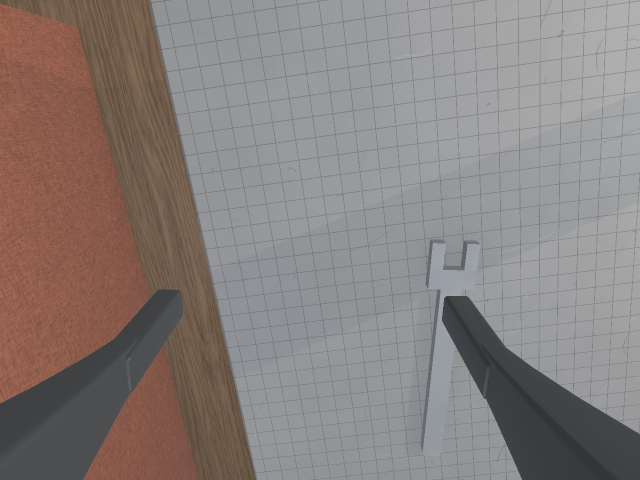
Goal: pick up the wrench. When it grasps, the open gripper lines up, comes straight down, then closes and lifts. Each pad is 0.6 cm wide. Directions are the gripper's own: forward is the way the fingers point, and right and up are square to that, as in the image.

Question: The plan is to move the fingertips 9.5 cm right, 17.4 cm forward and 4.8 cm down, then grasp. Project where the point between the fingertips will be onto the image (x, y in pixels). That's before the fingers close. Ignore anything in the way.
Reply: [452, 264]

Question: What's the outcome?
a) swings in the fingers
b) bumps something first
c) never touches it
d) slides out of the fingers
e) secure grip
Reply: e
